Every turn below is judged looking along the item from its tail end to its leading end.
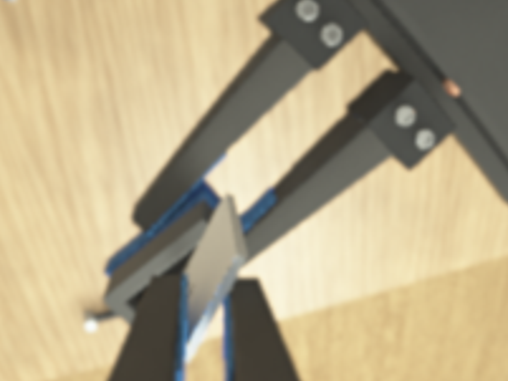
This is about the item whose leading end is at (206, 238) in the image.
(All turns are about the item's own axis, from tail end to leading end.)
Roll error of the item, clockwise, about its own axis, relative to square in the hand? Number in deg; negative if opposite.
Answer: +24

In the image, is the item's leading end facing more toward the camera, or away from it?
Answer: away

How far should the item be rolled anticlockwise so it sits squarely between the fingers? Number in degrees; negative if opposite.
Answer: +24
